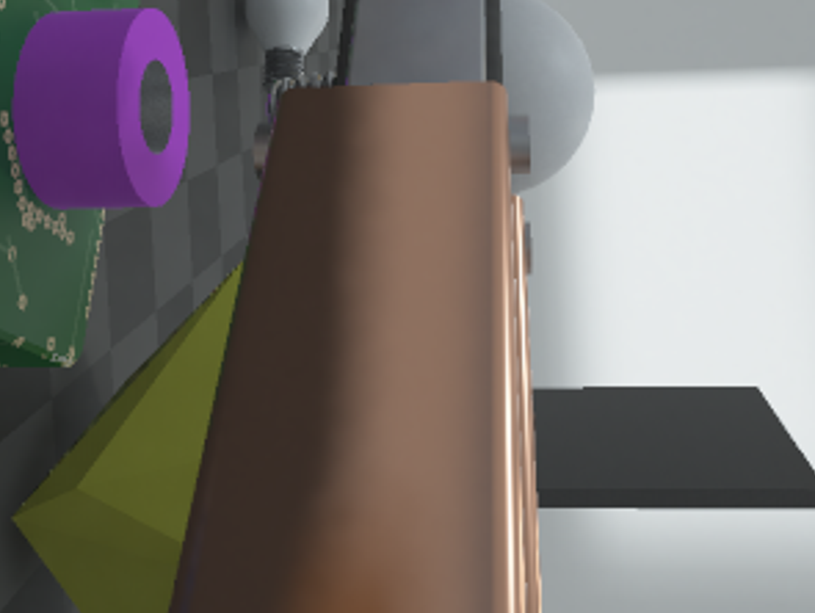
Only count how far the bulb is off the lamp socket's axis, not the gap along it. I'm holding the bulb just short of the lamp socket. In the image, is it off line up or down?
down

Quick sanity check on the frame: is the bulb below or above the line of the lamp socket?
Below

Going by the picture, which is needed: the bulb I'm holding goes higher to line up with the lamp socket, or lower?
higher

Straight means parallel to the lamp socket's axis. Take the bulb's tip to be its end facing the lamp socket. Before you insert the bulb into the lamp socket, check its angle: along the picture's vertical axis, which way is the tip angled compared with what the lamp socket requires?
Down

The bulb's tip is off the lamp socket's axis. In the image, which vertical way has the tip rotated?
Down

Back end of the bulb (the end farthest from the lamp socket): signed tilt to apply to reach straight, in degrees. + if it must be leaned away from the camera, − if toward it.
5.6°

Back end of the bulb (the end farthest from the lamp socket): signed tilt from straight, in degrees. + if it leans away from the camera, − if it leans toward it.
-5.6°
